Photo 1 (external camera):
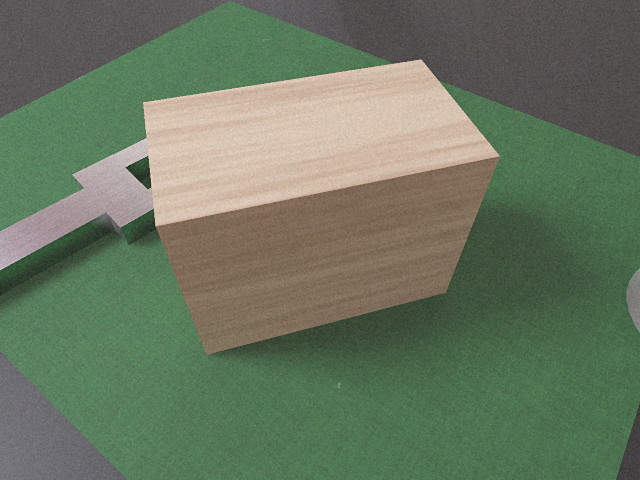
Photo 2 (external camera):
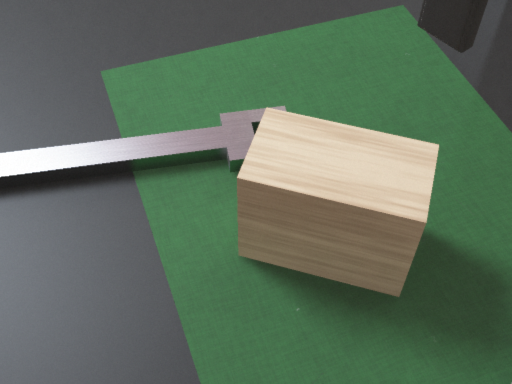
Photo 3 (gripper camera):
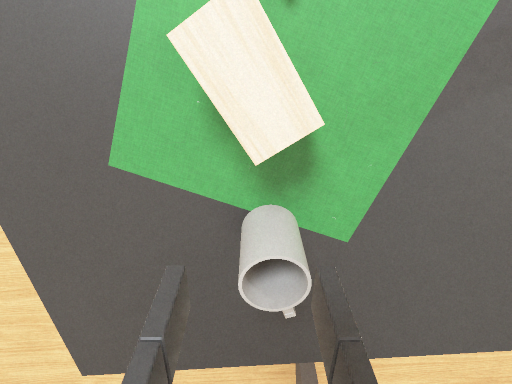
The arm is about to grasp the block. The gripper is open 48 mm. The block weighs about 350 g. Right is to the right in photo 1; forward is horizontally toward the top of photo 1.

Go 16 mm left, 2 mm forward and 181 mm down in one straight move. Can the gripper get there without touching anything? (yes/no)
no
